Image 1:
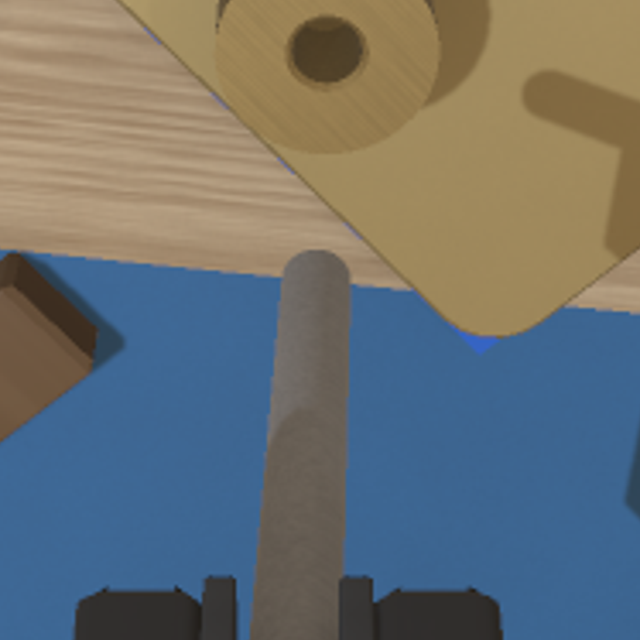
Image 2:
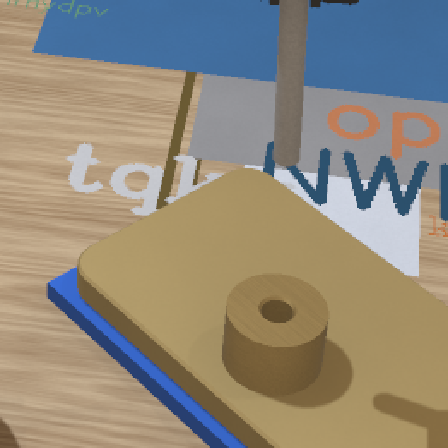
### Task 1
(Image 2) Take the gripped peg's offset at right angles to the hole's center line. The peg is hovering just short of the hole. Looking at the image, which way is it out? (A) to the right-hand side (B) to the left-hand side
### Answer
B

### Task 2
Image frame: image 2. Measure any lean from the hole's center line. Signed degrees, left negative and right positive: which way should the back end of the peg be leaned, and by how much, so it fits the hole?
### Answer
+3°

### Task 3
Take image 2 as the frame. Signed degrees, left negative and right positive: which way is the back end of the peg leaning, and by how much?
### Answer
-3°
